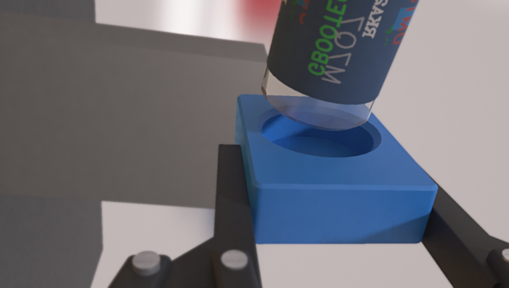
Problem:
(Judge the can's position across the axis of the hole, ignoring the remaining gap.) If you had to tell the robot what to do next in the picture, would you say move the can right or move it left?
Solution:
I'd say move it right.
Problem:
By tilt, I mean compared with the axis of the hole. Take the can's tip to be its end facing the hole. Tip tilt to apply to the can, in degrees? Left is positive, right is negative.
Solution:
-9°
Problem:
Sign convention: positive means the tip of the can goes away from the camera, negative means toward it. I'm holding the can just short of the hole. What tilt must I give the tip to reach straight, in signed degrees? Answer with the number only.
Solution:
-7
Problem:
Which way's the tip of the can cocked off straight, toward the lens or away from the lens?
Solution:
Away
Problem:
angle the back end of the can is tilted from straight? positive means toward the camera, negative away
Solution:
+7°
